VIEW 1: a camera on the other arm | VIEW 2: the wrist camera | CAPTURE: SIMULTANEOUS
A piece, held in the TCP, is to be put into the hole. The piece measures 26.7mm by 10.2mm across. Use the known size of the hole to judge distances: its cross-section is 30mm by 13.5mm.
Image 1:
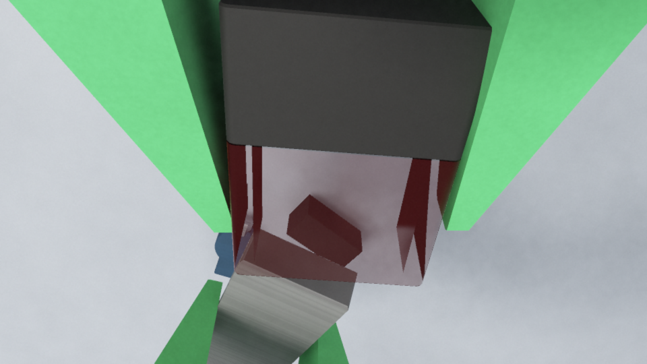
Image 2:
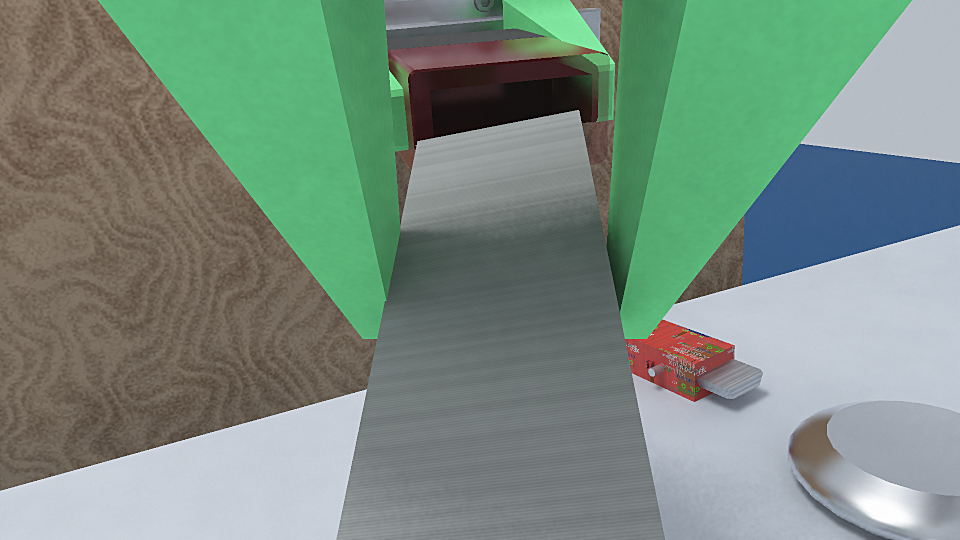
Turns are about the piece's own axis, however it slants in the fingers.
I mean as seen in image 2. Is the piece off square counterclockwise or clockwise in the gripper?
Counterclockwise

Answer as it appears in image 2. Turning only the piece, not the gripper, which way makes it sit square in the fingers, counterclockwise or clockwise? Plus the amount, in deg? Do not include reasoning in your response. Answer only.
11° clockwise

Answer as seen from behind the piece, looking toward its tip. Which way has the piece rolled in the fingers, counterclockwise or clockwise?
Counterclockwise
